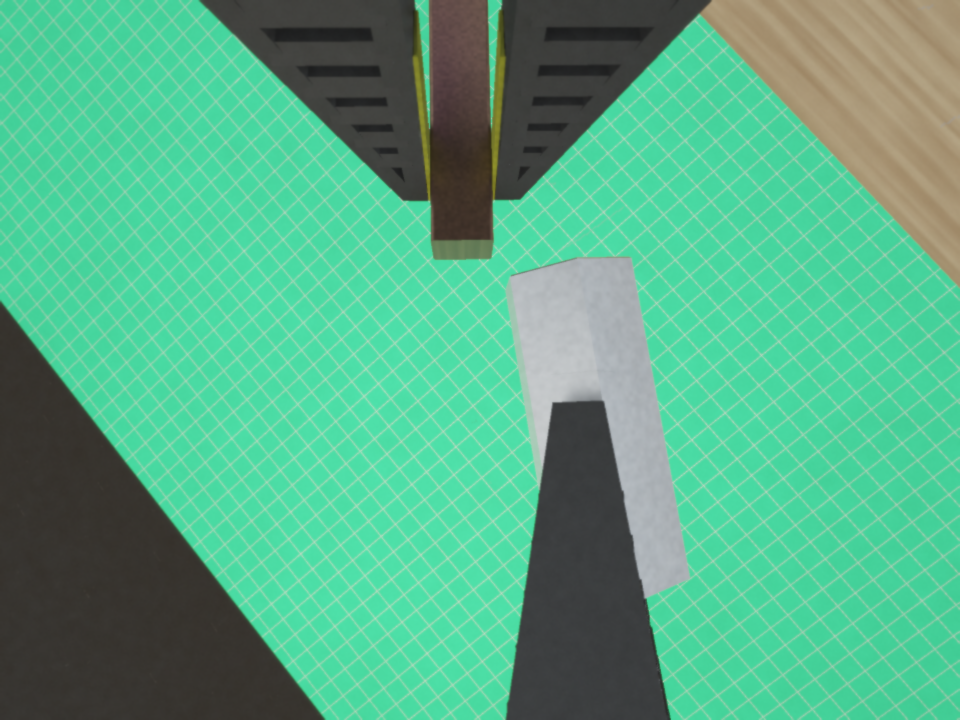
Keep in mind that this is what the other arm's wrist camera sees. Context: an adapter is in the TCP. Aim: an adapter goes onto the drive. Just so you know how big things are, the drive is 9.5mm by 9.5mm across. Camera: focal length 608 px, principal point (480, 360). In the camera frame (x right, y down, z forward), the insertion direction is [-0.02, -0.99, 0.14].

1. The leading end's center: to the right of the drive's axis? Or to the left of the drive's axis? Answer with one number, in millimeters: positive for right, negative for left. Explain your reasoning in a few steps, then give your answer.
Leading end at (564, 273), drive at (462, 250)
Gap along the axis ≈ 3.1 mm
Pushed straight on, it lands at (563, 254)
Its miss has a component of 101.4 px right
Scale that way ≈ 6.31 px/mm
Offset = 101.4 / 6.31 = 16.1 mm
Answer: +16.1
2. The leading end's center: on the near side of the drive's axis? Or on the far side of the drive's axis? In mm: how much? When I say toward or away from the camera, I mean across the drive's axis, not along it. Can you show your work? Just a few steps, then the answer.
Leading end at (564, 273), drive at (462, 250)
Gap along the axis ≈ 3.1 mm
Pushed straight on, it lands at (563, 254)
Its miss has a component of 7.8 px to the far side
Scale that way ≈ 1.99 px/mm
Offset = 7.8 / 1.99 = 3.9 mm
Answer: far side, 3.9 mm
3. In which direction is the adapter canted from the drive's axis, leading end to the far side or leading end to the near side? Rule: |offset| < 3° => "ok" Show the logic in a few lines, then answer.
If it were straight, the adapter would be seen about 74° from end-on
It's seen about 79° from end-on
Its rear end leans 79 - 74 = 5° to the far side, so its leading end points to the near side
Answer: near side
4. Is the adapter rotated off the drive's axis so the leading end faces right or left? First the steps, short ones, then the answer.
Leading end at (564, 273)
20 mm back along its center line: (586, 396)
If it were straight, that would be at (569, 397)
The difference has a component of 17.6 px right
At about 6.42 px/mm, that's 17.6 / 6.42 = 2.7 mm
Its rear end leans asin(2.7 / 20) = 8° that way, so its leading end points left
Answer: left
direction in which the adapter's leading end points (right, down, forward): [-0.16, -0.98, 0.07]
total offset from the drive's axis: 16.5 mm
